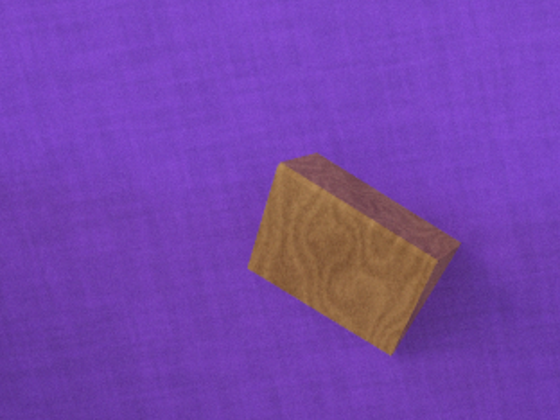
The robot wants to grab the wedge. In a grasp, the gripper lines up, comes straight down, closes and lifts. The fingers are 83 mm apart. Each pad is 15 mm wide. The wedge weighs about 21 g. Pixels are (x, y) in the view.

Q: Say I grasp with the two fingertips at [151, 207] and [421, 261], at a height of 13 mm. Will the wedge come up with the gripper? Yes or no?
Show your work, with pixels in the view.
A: Way in: a finger hits the wedge at [423, 255].
Answer: No
